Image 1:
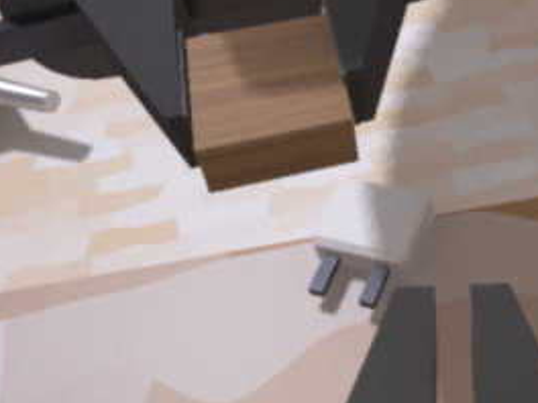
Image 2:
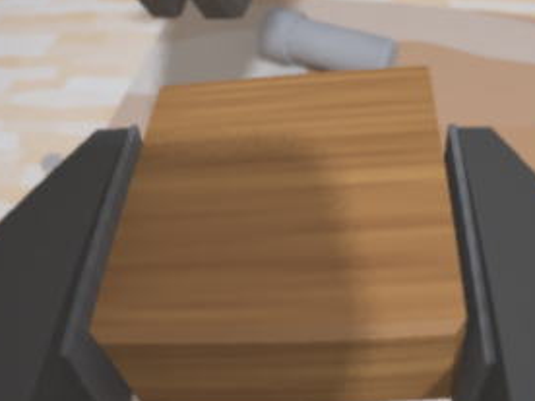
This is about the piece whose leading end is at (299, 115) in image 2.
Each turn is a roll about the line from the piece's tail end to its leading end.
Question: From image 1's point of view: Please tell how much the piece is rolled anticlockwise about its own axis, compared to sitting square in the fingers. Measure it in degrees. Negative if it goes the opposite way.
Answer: -5
